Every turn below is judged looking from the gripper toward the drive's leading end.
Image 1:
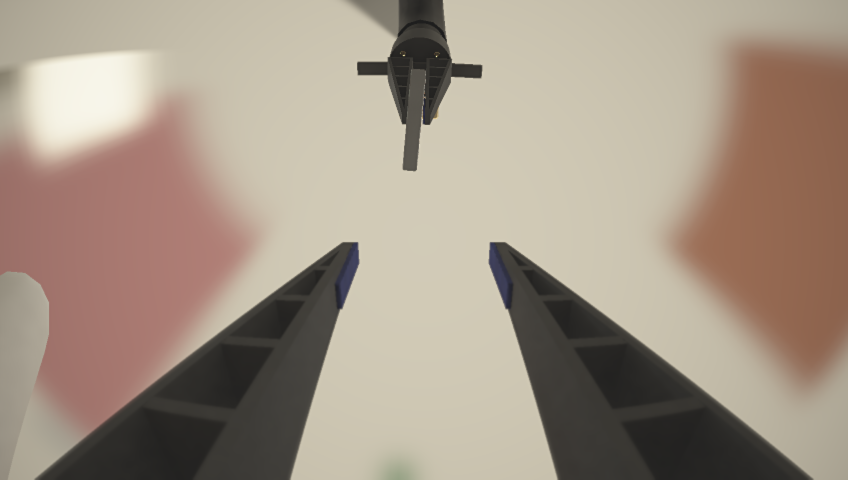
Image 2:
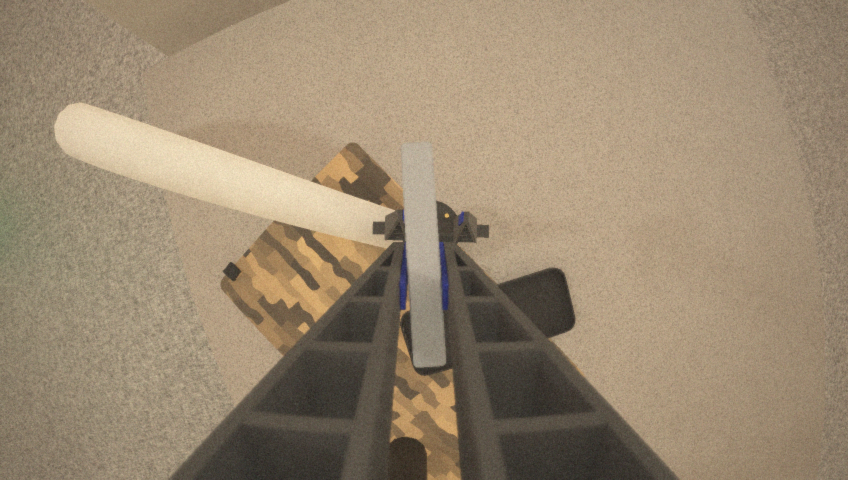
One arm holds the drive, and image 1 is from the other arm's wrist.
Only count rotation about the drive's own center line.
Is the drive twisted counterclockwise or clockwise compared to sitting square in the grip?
counterclockwise
